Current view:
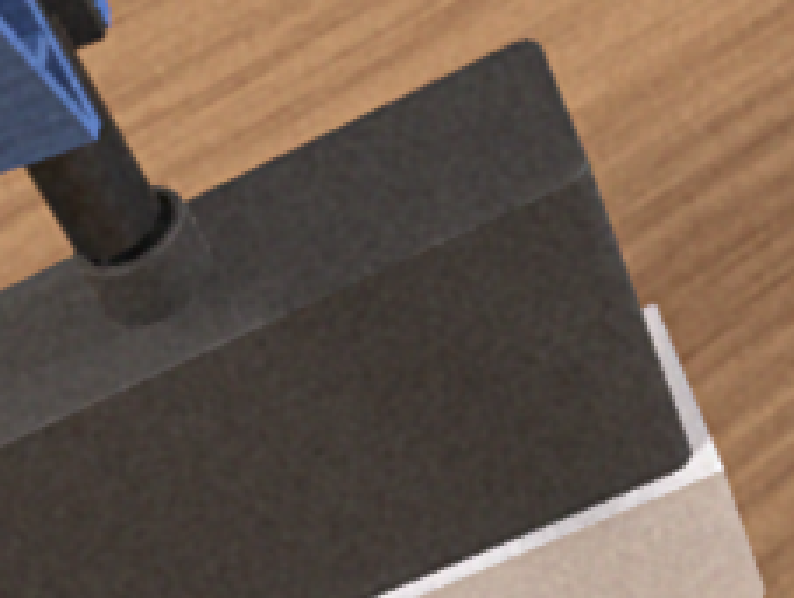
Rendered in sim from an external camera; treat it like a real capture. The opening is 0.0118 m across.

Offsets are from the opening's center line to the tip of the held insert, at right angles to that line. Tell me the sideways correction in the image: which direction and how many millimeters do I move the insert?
Right, 0.9 mm
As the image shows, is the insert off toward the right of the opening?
No
